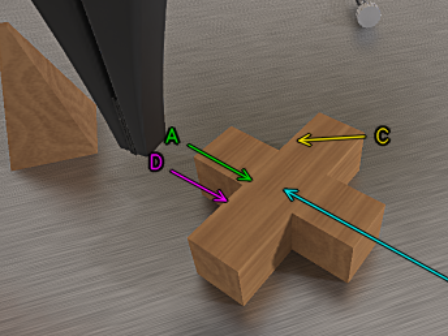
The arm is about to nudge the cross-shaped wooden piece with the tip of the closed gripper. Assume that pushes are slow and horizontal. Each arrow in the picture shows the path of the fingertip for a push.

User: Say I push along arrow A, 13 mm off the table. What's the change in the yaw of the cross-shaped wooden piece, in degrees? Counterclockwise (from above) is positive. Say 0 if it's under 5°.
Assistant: 0
